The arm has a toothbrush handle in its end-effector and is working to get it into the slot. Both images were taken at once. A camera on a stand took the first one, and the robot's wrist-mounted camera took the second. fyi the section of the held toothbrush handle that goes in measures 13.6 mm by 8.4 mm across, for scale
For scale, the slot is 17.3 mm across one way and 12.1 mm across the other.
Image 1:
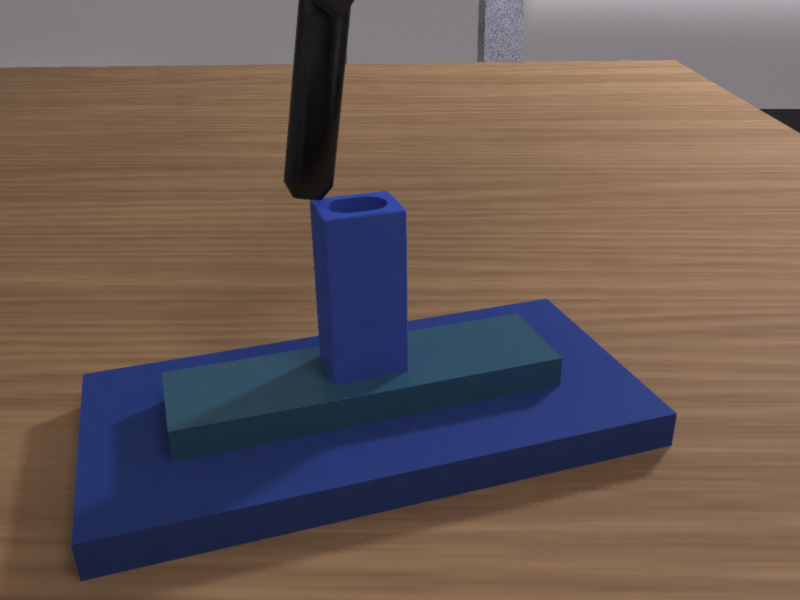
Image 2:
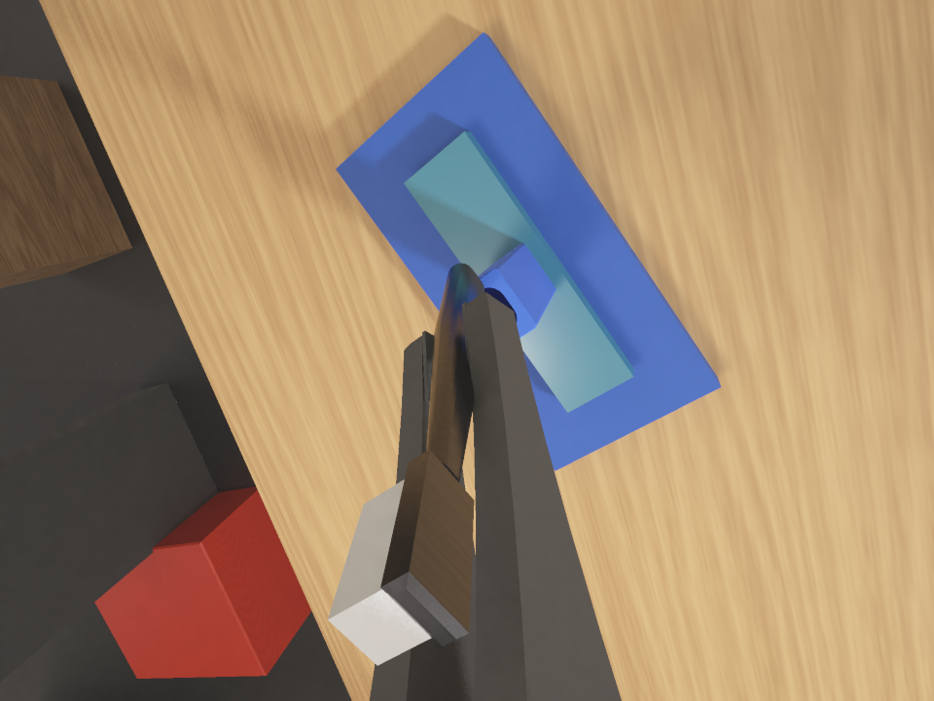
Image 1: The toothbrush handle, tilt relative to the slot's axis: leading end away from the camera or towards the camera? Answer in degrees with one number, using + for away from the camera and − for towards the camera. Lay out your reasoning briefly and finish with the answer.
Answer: If it were straight, the toothbrush handle would be seen about 71° from end-on
It's seen about 82° from end-on
Its rear end leans 82 - 71 = 11° away from the camera, so its leading end points towards the camera
Answer: -11
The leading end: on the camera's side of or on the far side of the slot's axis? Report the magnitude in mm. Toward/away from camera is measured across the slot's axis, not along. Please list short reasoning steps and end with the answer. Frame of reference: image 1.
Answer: Image 1: leading end at [307, 198], slot at [357, 204]
Image 2: leading end at [466, 279], slot at [494, 312]
Let g be the gap along the axis, d the offset away from image 1's camera, and s the offset to the right in image 1
s ≈ -13.7 mm
In image 1 it looks 2.2 mm out along the axis: 0.94 g + 0.33 d + 0.01 s = 2.2
In image 2 it looks -2.3 mm out along the axis: 0.34 g - 0.83 d + 0.44 s = -2.3
Solving: g = 3.6 mm, d = -3.0 mm
Answer: camera's side, 3.0 mm
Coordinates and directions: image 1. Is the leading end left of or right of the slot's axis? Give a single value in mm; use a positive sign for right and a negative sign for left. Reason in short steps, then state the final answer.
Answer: Leading end at [307, 198], slot at [357, 204]
Gap along the axis ≈ 3.5 mm
Pushed straight in, it lands at [308, 210]
Its miss has a component of 49.3 px left
Scale that way ≈ 3.61 px/mm
Offset = 49.3 / 3.61 = 13.7 mm
Answer: -13.7
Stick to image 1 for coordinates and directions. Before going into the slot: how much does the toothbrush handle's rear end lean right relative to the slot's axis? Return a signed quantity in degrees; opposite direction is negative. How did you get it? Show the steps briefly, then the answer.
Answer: Leading end at [307, 198]
30 mm back along its center line: [317, 85]
If it were straight, that would be at [299, 86]
The difference has a component of 17.6 px right
At about 3.86 px/mm, that's 17.6 / 3.86 = 4.6 mm
Its rear end leans asin(4.6 / 30) = 9° that way, so its leading end points left
Answer: 9
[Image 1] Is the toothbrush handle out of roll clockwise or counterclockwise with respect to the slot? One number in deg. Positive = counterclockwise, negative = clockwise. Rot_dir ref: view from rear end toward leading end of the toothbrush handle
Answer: -2
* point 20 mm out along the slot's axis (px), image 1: [354, 133]
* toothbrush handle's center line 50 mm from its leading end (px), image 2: [459, 337]
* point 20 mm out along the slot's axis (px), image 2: [479, 329]
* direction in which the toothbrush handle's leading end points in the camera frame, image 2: [0.03, -0.40, 0.92]
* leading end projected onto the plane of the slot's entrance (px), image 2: [469, 277]
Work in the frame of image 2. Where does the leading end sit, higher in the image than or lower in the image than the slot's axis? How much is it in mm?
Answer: higher, 11.2 mm
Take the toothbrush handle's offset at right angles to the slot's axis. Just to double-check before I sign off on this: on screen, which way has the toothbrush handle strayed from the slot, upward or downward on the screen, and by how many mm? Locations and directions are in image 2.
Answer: Upward, 11.2 mm
